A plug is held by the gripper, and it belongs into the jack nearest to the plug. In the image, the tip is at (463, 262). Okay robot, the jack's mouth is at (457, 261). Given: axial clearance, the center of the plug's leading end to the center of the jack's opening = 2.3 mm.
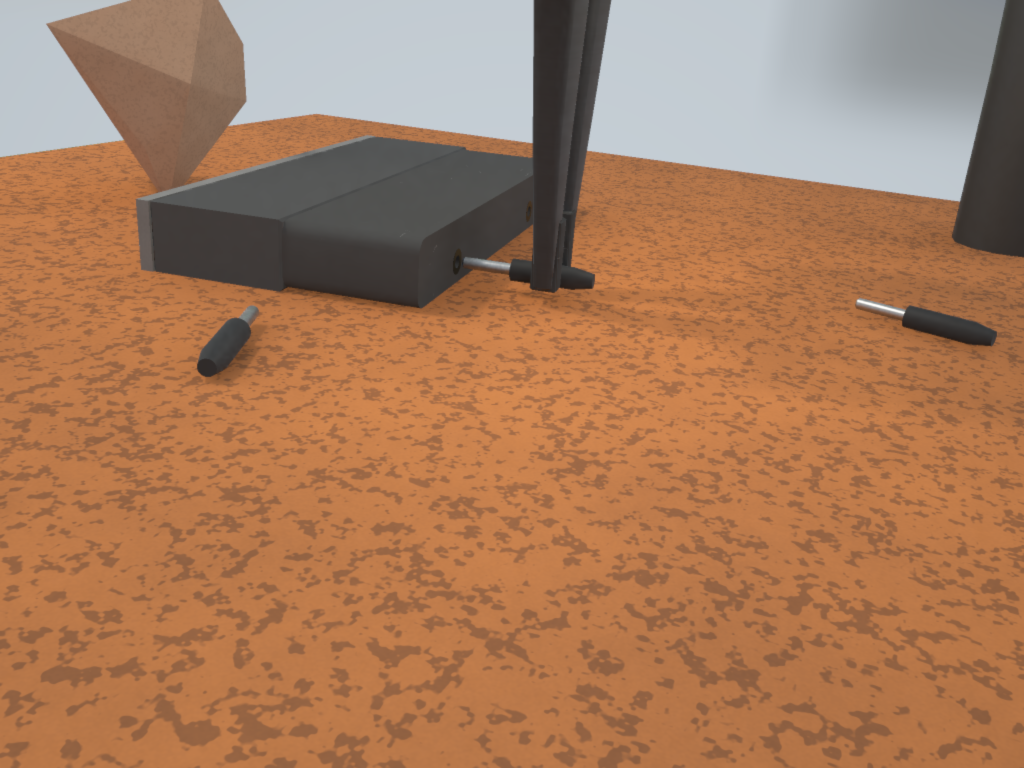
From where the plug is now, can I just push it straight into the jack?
Yes. It's lined up and straight, so guide it straight in.
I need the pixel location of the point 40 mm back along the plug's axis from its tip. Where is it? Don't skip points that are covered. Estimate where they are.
(573, 278)
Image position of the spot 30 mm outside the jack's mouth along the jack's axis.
(539, 273)
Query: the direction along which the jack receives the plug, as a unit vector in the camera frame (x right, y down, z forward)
[-0.96, -0.17, 0.23]
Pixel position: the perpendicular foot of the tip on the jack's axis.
(463, 262)
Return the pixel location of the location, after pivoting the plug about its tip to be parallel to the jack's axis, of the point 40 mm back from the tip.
(573, 278)
